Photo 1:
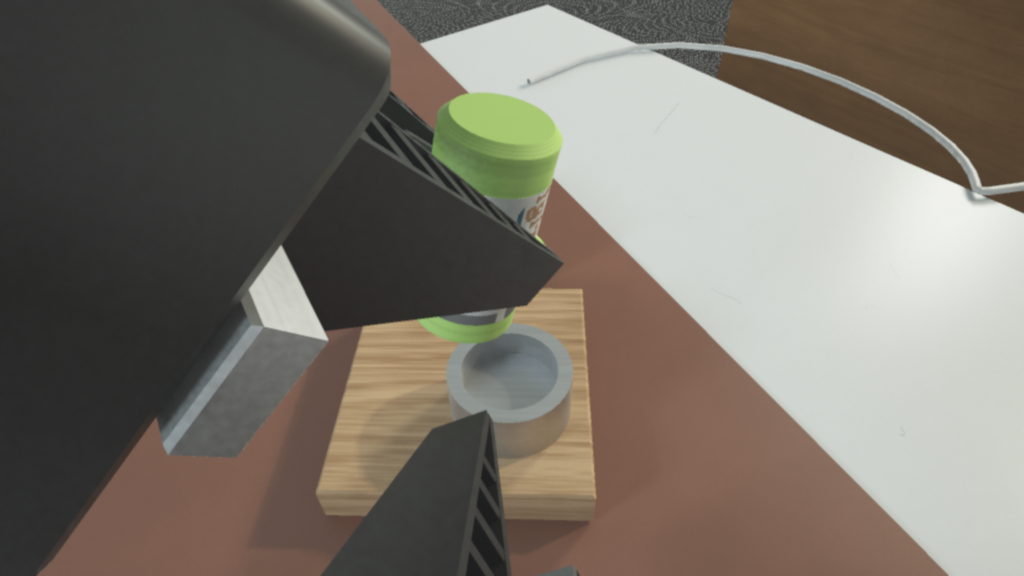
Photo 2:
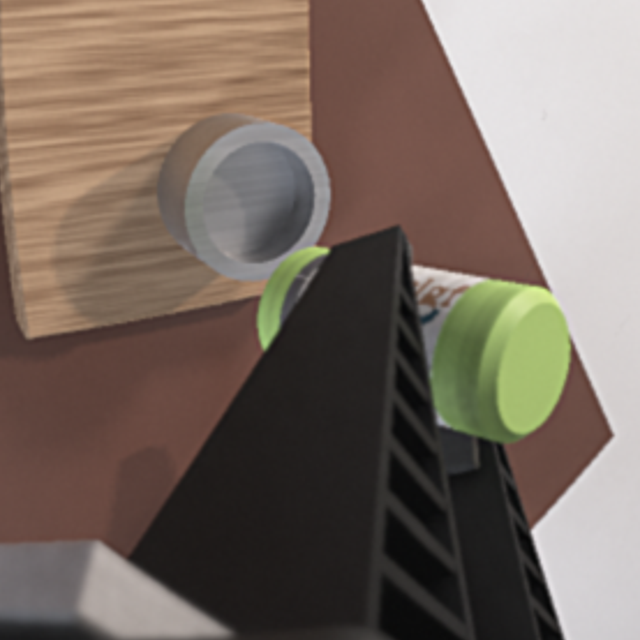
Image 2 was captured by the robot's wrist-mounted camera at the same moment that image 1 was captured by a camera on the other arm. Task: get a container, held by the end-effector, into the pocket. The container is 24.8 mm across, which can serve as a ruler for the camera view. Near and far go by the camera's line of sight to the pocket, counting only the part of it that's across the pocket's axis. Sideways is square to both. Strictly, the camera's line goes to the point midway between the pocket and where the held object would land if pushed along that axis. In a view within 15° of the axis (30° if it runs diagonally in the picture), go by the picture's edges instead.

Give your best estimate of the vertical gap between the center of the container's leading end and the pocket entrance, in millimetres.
36.0
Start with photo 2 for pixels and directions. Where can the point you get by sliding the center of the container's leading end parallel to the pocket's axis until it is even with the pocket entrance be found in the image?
(223,258)
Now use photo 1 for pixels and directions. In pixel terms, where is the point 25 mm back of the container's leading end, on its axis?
(479,229)
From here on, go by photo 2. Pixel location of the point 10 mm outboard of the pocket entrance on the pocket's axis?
(281,213)
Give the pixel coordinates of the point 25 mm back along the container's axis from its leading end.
(401,336)
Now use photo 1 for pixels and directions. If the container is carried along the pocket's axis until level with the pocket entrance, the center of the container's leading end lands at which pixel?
(471,401)
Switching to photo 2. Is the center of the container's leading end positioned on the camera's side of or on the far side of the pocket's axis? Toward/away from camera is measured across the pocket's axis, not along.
Camera's side
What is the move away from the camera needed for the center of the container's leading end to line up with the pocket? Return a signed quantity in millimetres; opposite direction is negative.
1.5
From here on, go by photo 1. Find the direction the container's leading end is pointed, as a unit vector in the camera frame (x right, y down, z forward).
[-0.20, 0.75, 0.63]
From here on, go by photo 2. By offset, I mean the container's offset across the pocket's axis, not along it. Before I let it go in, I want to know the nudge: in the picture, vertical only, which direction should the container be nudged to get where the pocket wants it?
Up
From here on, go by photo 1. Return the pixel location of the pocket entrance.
(509,369)
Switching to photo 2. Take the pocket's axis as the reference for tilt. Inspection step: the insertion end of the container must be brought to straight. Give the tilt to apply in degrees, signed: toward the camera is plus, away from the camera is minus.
-9°
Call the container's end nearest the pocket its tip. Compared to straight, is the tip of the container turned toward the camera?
Yes
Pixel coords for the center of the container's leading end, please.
(301,309)
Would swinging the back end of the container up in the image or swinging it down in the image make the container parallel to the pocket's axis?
Down
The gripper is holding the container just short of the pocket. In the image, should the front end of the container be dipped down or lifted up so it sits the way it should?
up
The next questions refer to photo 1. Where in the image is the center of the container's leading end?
(461,312)
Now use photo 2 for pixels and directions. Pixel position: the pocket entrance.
(260,203)
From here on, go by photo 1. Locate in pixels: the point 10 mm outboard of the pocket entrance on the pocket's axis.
(508,347)
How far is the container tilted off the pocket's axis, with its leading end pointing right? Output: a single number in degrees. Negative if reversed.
-13
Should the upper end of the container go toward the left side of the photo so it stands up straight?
Yes
